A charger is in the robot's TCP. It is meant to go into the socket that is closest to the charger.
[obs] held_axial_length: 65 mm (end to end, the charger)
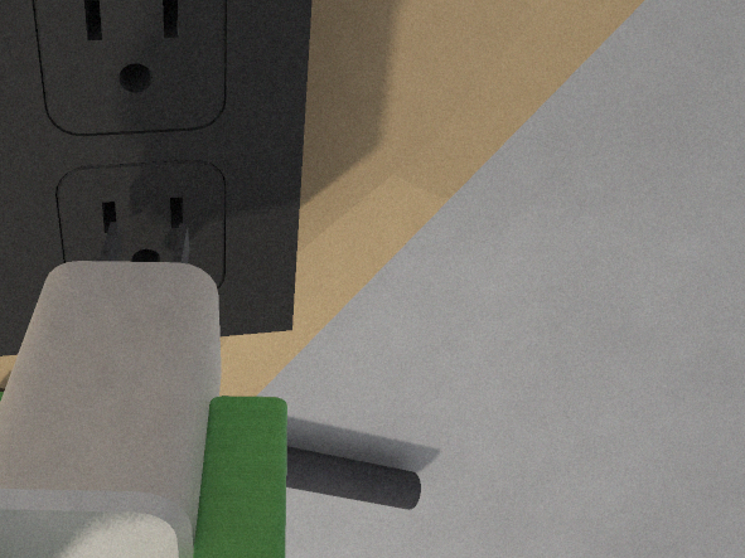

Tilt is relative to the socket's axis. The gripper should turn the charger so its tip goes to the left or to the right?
So the tip goes to the left.
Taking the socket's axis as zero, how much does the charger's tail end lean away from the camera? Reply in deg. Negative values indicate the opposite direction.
-0.2
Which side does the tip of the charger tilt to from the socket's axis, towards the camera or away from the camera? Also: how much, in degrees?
Away, 0.2 deg
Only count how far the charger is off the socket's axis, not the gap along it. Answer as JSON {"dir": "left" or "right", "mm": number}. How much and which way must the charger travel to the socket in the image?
{"dir": "left", "mm": 1.2}
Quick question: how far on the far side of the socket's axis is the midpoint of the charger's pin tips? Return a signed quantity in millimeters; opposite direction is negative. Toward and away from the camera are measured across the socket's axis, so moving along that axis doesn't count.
0.3
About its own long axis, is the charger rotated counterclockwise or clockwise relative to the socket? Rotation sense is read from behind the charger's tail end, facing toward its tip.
Counterclockwise
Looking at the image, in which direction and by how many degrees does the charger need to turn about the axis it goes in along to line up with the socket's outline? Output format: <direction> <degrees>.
clockwise 1.7
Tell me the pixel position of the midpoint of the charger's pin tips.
(152, 257)
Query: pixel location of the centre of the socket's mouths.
(144, 236)
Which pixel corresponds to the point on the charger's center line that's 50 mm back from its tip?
(103, 479)
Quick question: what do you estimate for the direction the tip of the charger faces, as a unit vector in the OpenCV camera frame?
[0.02, -0.54, 0.84]
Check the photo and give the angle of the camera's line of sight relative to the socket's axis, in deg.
37.2 deg
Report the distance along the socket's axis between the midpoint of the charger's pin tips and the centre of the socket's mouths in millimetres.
6.1 mm
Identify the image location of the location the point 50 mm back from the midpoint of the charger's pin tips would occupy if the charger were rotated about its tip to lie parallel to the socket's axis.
(168, 477)
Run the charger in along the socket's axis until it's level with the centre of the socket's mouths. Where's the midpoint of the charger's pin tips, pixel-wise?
(151, 237)
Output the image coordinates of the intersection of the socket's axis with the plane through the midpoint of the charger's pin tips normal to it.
(145, 256)
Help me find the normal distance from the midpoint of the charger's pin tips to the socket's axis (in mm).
1.3 mm
